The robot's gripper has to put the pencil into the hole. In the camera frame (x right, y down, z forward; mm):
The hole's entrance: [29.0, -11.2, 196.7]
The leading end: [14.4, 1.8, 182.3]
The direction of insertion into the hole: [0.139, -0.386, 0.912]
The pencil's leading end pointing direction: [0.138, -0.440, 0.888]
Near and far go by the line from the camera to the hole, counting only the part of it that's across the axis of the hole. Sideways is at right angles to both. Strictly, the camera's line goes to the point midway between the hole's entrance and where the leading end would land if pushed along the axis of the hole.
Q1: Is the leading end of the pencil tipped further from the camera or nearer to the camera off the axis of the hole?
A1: Nearer

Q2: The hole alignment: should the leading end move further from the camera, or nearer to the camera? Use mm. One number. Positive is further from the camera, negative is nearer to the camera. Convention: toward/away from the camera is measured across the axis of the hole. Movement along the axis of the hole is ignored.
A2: -7

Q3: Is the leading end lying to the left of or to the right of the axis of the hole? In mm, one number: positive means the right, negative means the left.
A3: -12
